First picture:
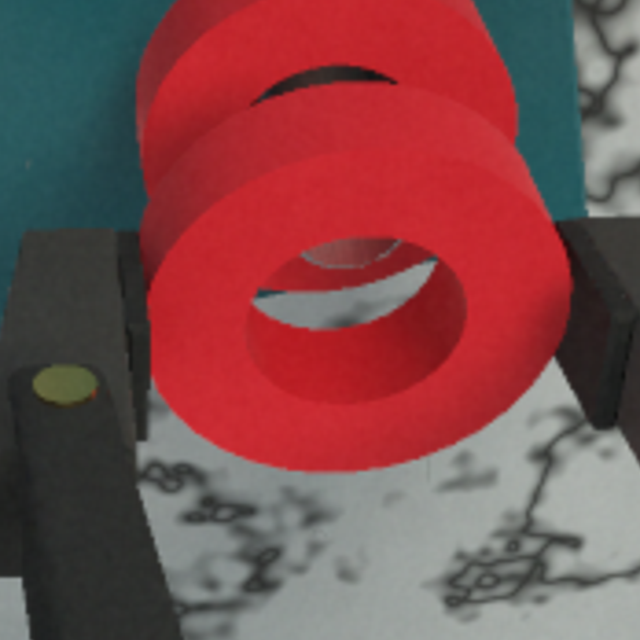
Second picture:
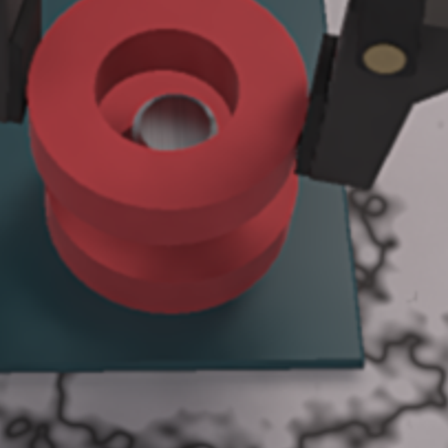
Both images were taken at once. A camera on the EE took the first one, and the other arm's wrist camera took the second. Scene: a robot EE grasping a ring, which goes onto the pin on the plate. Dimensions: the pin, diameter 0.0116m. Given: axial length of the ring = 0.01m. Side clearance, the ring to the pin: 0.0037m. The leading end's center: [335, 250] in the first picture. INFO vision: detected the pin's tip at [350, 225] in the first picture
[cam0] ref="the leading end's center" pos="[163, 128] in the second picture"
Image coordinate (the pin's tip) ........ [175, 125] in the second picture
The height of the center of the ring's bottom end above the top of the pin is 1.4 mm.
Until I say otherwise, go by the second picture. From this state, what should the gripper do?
It's lined up and straight, so slide it straight on.
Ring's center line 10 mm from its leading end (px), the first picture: [355, 323]
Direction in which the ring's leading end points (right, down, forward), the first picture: [-0.02, -0.59, 0.81]
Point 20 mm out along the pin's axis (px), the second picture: [184, 41]
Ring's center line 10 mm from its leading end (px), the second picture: [166, 88]
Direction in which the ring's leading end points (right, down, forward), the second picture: [0.09, 0.45, 0.89]
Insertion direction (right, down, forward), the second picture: [0.09, 0.45, 0.89]
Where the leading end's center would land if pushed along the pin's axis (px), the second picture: [162, 134]
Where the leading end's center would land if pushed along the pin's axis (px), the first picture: [333, 240]
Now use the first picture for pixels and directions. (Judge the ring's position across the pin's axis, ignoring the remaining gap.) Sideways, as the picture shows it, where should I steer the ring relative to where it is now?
Further right
